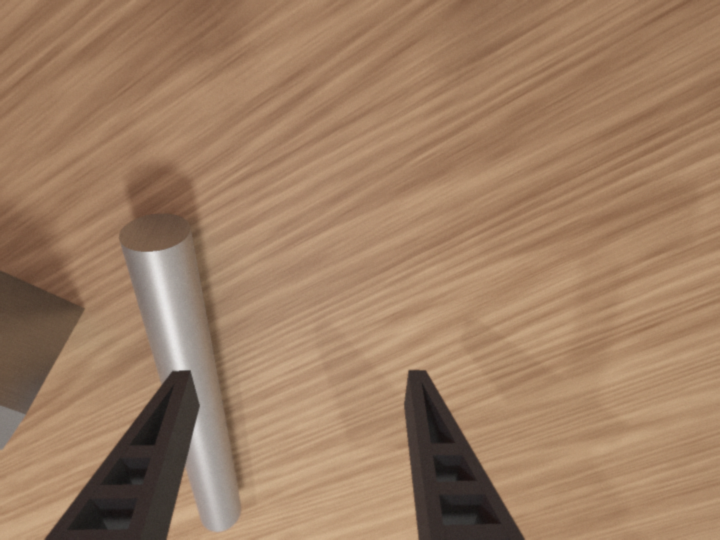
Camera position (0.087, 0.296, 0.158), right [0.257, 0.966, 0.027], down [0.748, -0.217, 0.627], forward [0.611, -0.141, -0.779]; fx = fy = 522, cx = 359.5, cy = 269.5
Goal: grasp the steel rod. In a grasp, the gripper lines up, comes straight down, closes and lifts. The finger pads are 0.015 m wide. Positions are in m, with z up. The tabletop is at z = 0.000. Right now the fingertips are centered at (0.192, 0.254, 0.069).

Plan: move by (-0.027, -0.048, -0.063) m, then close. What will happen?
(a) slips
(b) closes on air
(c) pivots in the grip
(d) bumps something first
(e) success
c
